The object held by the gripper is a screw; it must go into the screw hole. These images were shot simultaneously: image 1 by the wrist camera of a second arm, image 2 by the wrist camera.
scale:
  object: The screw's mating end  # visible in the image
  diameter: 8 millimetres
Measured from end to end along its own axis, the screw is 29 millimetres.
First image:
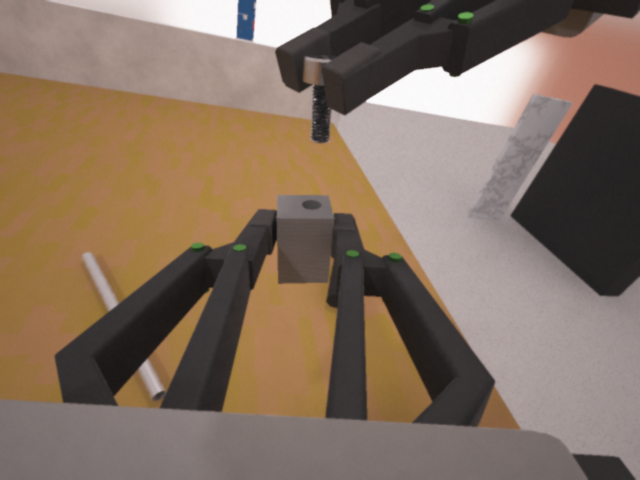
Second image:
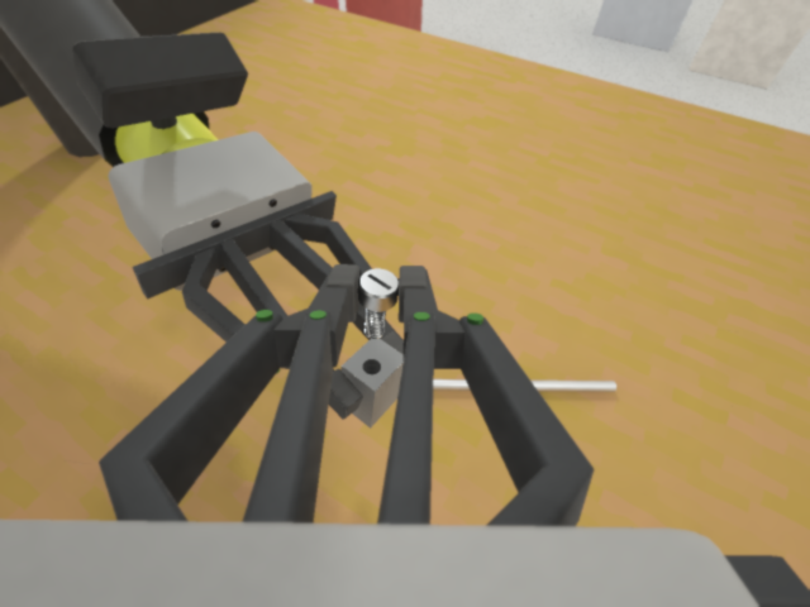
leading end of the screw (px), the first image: x=319, y=140
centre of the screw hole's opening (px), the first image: x=311, y=204
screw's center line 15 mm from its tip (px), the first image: x=322, y=100
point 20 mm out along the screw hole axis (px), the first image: x=313, y=162
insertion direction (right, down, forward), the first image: [-0.06, 0.82, 0.58]
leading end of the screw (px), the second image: x=374, y=332
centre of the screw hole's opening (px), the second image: x=371, y=366
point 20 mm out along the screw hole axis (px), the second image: x=374, y=341
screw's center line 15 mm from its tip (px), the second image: x=376, y=308
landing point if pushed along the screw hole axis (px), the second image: x=370, y=370
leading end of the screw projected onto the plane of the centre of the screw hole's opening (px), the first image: x=316, y=203

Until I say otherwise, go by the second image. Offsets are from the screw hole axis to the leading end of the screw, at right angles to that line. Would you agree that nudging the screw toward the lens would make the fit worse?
Yes
